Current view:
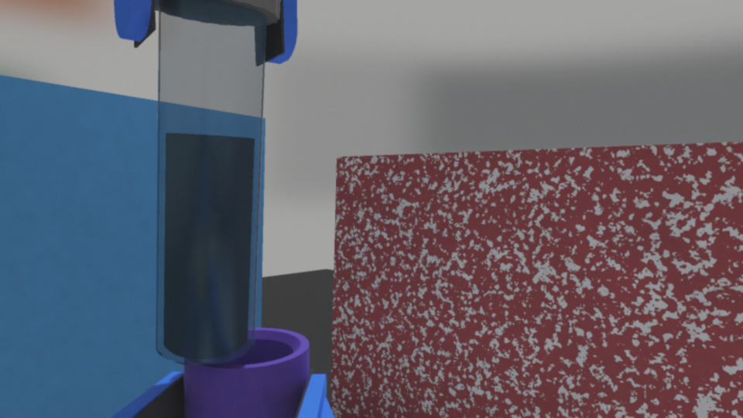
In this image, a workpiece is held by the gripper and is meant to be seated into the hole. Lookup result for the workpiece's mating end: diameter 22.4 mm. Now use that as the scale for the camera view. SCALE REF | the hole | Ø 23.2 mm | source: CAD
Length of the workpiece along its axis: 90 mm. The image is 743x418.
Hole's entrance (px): [248, 345]
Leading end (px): [206, 346]
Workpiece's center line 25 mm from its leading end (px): [208, 243]
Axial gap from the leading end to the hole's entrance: 3.3 mm
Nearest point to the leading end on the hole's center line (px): [248, 333]
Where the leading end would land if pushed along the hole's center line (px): [206, 360]
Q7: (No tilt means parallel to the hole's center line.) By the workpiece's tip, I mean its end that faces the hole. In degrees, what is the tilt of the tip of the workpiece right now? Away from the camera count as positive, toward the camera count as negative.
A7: +5°
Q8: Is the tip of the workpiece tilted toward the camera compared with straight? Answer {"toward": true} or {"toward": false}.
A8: {"toward": false}
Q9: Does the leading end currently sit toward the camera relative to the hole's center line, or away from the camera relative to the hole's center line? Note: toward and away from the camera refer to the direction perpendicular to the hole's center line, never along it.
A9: Toward
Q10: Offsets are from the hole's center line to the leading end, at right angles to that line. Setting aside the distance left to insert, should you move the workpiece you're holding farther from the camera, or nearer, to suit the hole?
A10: Farther
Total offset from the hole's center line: 12.9 mm
